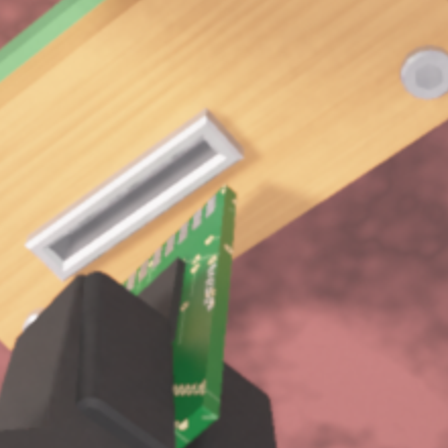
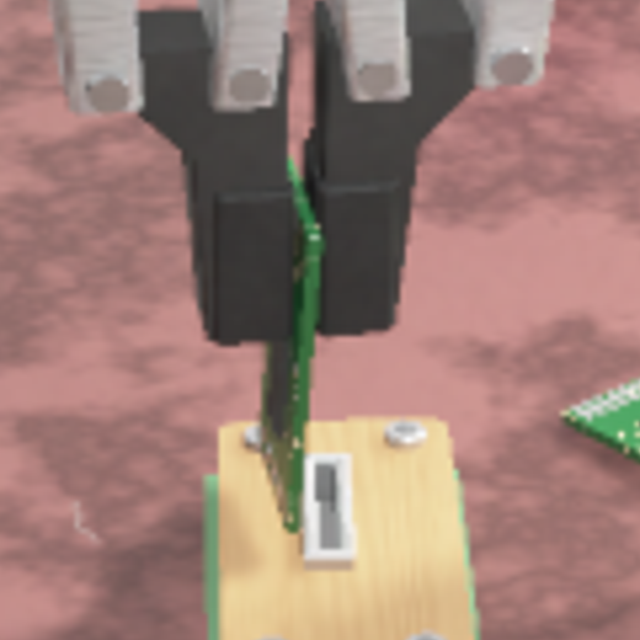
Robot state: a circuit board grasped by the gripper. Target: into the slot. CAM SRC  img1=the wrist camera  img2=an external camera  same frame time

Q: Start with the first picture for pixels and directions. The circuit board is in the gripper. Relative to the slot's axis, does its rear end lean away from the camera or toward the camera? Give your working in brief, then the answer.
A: If it were straight, the circuit board would be seen about 33° from end-on
It's seen about 29° from end-on
Its rear end leans 33 - 29 = 4° toward the camera, so its tip points away from the camera
So: Toward
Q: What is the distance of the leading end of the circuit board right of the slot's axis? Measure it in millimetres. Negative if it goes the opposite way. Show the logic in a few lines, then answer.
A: Tip at [164, 251], slot at [131, 204]
Gap along the axis ≈ 1.7 mm
Pushed straight in, it lands at [165, 242]
Its miss has a component of 39.9 px right
Scale that way ≈ 9.82 px/mm
Offset = 39.9 / 9.82 = 4.1 mm
So: 4.1
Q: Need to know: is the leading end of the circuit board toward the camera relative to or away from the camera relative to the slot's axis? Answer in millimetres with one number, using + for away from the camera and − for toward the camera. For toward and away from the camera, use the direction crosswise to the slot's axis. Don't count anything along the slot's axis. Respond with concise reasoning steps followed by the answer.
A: The first picture: tip at [164, 251], slot at [131, 204]
The second picture: tip at [278, 489], slot at [326, 501]
Let g be the gap along the axis, d the offset away from the first picture's camera, and s the offset to the right in the first picture
s ≈ 4.1 mm
In the first picture it looks 4.1 mm out along the axis: 0.53 g + 0.85 d - 0.02 s = 4.1
In the second picture it looks 1.5 mm out along the axis: 0.87 g + 0.36 d - 0.34 s = 1.5
Solving: g = 1.7 mm, d = 3.8 mm
So: 3.8
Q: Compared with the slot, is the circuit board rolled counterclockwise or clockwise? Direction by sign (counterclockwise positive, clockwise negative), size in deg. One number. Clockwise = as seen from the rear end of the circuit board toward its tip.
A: 8
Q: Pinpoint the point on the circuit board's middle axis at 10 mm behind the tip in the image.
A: [156, 301]
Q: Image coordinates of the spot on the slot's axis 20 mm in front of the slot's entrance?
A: [111, 320]
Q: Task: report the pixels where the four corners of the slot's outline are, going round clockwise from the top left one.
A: [47, 249], [203, 140], [218, 157], [63, 265]
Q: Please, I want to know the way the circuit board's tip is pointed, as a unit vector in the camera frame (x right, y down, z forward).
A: [0.09, -0.50, 0.86]
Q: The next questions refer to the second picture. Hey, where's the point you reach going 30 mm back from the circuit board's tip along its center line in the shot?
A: [294, 265]
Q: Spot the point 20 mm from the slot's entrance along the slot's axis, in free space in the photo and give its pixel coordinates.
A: [326, 350]
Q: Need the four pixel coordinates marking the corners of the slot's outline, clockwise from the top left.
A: [313, 458], [334, 458], [339, 546], [318, 546]
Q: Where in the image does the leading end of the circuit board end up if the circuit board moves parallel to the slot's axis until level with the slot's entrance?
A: [278, 502]
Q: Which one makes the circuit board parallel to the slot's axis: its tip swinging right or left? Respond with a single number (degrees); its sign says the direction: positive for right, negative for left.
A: 4
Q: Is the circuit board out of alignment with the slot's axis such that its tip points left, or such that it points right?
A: Left
